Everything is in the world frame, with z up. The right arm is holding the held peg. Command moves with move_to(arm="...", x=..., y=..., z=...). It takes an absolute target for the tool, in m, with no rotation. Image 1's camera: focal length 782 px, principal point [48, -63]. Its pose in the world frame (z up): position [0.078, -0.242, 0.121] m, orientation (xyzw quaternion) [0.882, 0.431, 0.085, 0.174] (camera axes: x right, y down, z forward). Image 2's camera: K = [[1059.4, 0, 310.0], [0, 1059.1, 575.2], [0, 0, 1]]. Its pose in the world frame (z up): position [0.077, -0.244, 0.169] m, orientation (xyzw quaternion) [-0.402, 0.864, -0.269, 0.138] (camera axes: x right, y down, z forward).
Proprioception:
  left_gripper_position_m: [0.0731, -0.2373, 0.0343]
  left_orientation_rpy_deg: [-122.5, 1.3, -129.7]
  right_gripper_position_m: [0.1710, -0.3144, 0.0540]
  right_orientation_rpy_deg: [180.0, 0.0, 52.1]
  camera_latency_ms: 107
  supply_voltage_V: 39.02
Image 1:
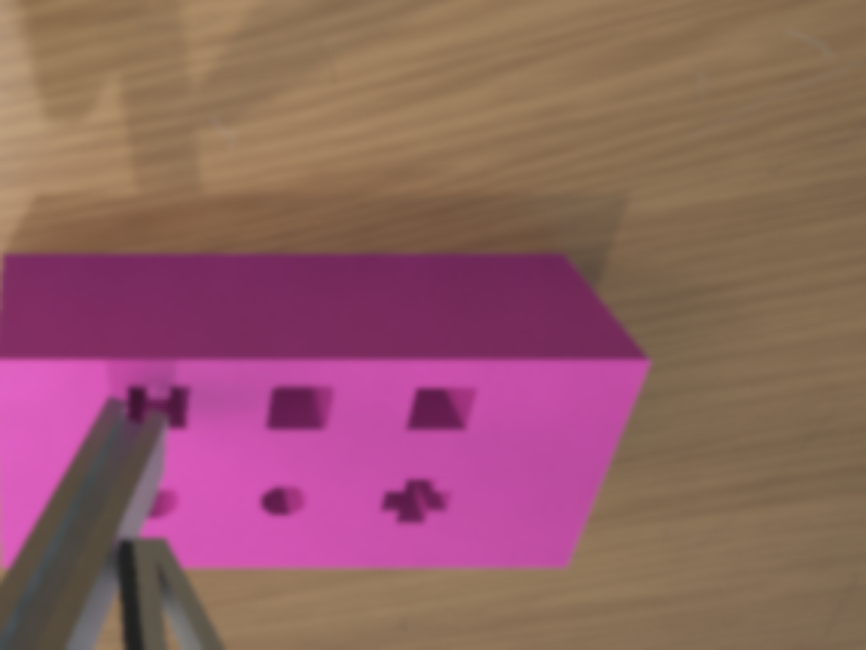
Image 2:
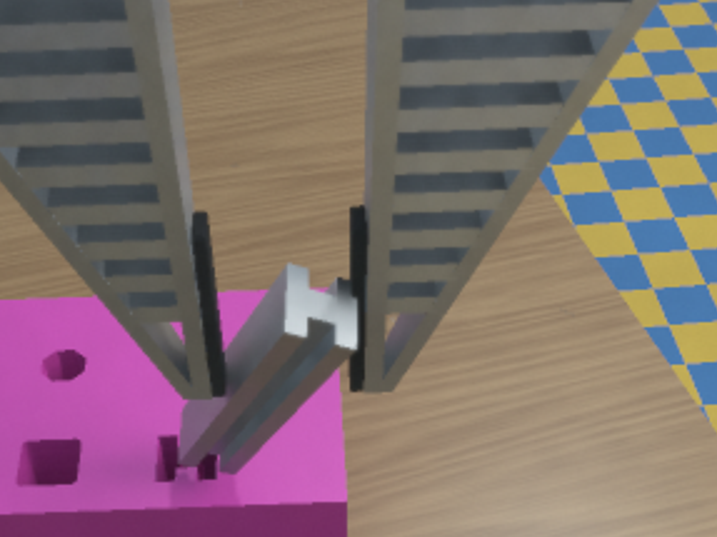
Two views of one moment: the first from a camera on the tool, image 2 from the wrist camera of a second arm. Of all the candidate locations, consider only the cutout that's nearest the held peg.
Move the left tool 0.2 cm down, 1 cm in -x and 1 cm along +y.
move_to(arm="left", x=0.0631, y=-0.2273, z=0.0323)
